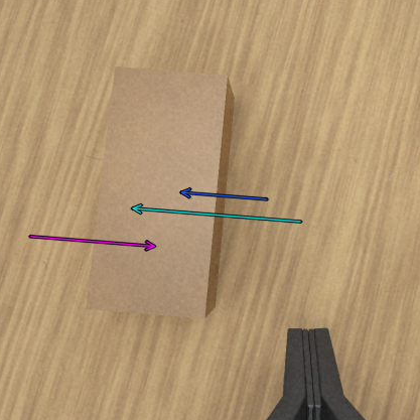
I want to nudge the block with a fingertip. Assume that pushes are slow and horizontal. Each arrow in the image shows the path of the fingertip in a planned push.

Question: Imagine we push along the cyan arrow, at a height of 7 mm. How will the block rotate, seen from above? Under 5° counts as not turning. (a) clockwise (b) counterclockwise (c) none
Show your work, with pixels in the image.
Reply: The push goes from (300, 221) to (133, 208).
In the image, it goes mostly left.
The center of mass is at (167, 192). Projected to the push's height, it's at (171, 194).
The push's line passes below the center of mass.
Pushing left, below the center of mass, turns it clockwise.
Answer: a
